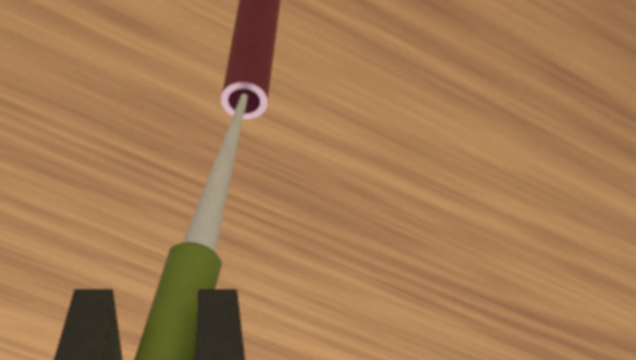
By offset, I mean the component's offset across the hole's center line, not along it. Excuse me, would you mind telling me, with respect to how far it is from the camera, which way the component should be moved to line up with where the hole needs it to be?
Farther from the camera

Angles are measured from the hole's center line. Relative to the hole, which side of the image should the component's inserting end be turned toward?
Left

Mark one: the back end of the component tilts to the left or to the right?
left

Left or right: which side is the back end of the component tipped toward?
Left

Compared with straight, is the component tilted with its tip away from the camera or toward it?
It's tilted with its tip toward the camera.

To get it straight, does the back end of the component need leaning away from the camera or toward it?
Toward the camera
